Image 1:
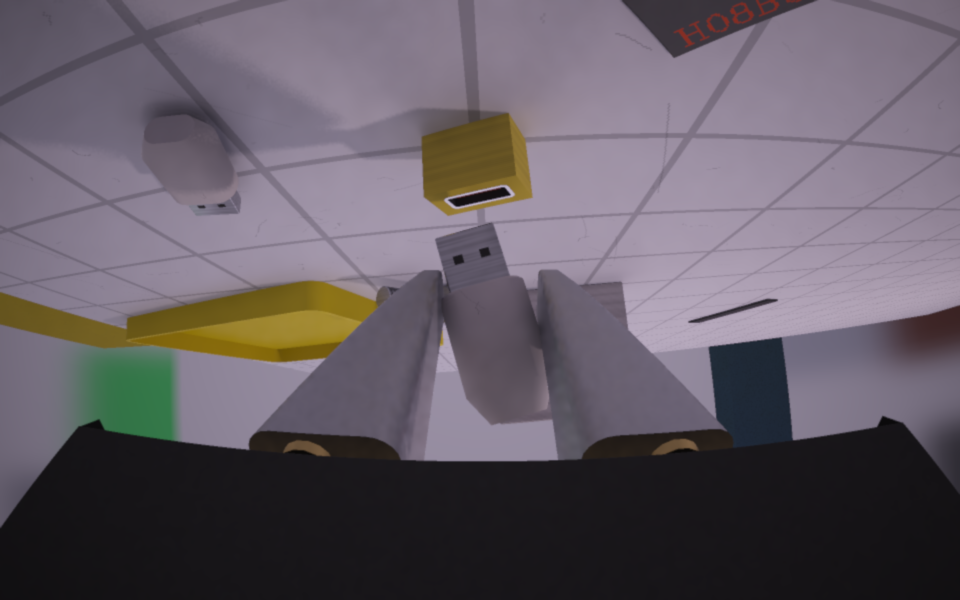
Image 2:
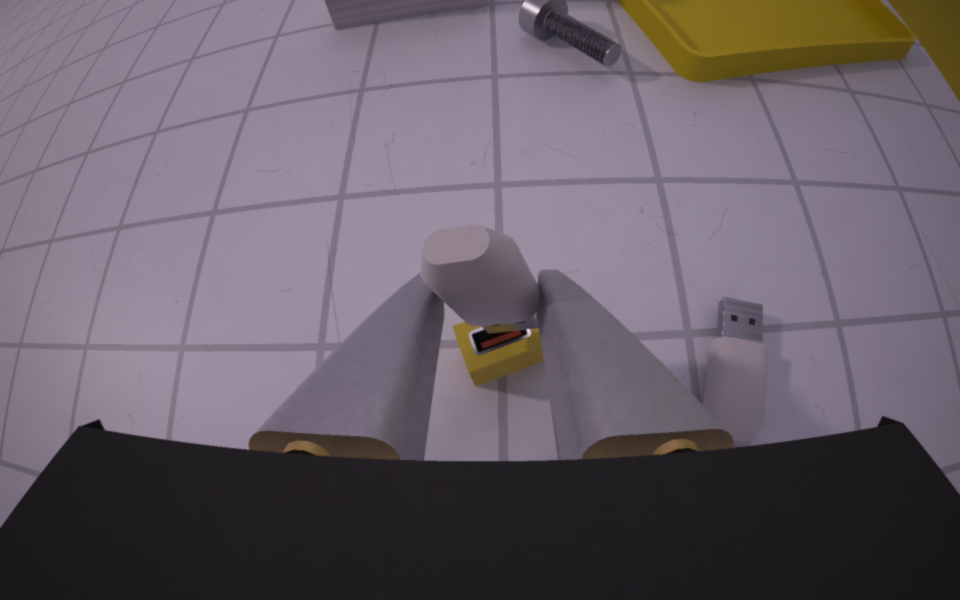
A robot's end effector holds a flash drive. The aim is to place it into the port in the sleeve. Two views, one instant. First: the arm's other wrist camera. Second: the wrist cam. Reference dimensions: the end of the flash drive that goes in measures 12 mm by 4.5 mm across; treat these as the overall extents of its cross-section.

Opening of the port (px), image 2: [499, 334]

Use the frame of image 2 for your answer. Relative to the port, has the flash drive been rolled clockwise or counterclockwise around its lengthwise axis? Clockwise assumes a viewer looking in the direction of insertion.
Clockwise

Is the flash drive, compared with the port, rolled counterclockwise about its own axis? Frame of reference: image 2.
No
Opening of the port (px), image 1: [479, 197]

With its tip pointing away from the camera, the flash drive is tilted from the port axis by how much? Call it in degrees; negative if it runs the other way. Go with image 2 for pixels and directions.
0.5
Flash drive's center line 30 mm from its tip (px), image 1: [507, 378]
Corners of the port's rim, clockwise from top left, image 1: [446, 199], [504, 186], [511, 195], [456, 207]
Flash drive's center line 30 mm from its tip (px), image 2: [470, 264]
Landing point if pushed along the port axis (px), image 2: [515, 333]
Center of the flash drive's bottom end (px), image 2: [514, 321]
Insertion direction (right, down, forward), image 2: [0.10, 0.39, 0.91]

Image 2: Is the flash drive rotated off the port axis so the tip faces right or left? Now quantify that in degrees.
Right, 11.9°

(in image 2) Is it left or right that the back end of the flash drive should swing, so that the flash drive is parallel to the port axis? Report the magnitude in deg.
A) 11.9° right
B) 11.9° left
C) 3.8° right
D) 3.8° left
A
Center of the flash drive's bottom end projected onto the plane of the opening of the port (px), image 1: [461, 198]
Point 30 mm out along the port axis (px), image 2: [489, 278]
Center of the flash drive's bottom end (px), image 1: [464, 233]
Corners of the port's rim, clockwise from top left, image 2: [471, 334], [520, 315], [528, 334], [478, 353]
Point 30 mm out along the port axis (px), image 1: [491, 342]
